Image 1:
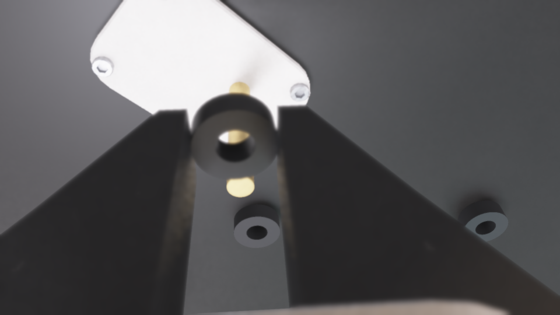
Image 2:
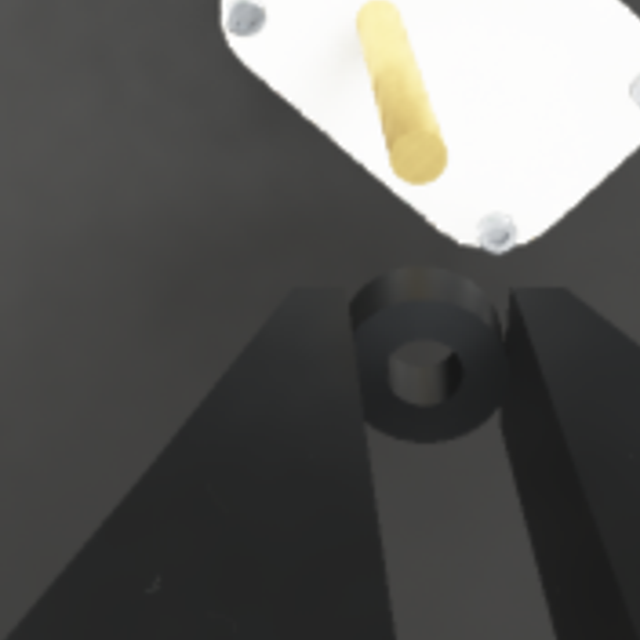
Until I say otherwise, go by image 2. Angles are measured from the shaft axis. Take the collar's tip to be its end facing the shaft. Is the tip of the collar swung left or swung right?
It's swung right.
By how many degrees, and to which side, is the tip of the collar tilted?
4° to the right
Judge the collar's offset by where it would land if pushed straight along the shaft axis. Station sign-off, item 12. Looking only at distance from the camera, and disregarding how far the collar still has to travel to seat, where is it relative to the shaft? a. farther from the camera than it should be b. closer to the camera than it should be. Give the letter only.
a
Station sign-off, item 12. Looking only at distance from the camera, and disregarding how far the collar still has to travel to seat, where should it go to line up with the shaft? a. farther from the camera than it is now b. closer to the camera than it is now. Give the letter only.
b
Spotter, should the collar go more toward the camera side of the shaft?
Yes
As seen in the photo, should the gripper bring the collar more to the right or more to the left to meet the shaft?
It should bring it more to the right.
